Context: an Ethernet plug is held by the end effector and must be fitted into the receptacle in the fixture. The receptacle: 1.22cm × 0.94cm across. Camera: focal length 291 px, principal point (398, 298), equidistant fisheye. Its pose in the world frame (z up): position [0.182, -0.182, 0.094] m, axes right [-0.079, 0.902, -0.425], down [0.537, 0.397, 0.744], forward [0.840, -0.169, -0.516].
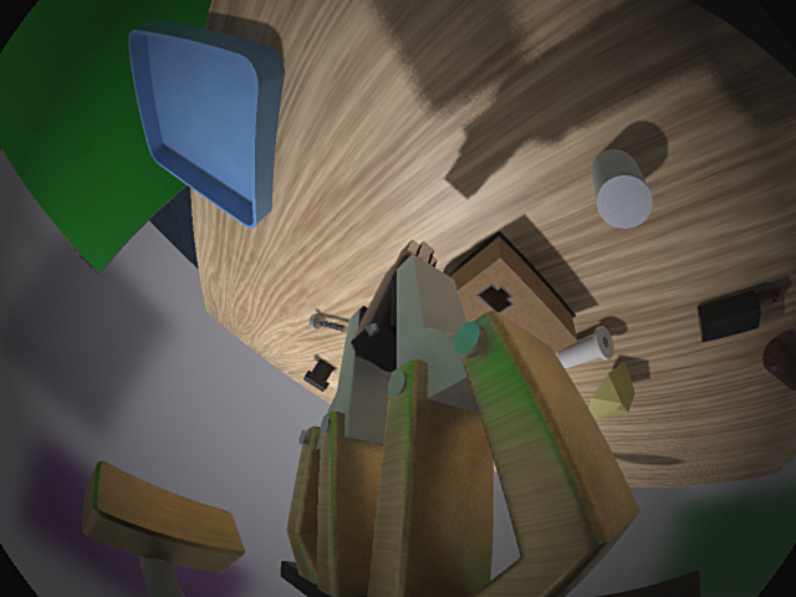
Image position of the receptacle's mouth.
(495, 299)
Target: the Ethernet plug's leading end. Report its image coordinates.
(419, 254)
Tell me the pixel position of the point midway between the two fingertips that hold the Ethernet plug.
(398, 301)
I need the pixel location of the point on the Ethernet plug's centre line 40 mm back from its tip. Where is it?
(390, 331)
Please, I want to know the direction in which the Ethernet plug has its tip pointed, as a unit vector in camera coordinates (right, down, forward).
[0.24, -0.59, 0.77]
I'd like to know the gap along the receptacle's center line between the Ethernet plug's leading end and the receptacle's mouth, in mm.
4.0 mm
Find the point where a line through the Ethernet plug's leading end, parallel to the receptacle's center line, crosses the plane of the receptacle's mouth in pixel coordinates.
(421, 249)
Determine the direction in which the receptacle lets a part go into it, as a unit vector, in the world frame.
[0.26, -0.13, -0.96]
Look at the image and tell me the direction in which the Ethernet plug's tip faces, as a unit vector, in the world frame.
[0.31, -0.15, -0.94]
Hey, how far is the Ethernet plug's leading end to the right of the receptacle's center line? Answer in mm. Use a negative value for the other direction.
-31.2
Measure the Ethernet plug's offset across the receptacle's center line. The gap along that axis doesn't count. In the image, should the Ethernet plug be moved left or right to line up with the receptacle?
Right
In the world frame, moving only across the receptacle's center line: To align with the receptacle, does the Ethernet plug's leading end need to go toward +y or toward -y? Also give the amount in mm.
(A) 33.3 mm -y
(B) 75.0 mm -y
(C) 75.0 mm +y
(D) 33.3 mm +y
D
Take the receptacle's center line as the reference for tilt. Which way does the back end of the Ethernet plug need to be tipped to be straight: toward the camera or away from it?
The back end needs to be tipped away from the camera.
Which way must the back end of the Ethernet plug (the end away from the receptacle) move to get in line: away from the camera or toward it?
Away from the camera
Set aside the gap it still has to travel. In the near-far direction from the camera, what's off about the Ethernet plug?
It's too near the camera.
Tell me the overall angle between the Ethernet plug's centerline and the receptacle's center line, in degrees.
3°
